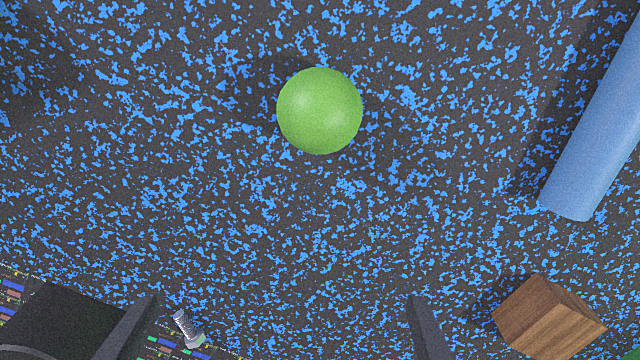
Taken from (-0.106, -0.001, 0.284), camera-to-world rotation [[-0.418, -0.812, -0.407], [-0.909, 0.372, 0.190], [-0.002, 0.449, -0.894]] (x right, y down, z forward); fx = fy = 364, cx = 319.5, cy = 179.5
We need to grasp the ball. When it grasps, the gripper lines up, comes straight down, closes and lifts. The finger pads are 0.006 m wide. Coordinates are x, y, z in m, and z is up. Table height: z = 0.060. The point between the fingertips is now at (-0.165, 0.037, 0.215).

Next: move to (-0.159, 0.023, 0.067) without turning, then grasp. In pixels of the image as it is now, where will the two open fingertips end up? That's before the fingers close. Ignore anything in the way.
(269, 105) and (373, 105)

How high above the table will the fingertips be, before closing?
0.007 m

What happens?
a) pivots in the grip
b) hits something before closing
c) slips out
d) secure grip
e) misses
d

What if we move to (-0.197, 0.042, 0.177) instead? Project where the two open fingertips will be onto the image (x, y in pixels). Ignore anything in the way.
(237, 289) and (399, 288)

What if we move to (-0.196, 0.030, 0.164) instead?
(268, 255) and (421, 255)

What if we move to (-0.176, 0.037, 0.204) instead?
(197, 301) and (411, 301)

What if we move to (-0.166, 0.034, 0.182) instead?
(208, 229) and (396, 229)
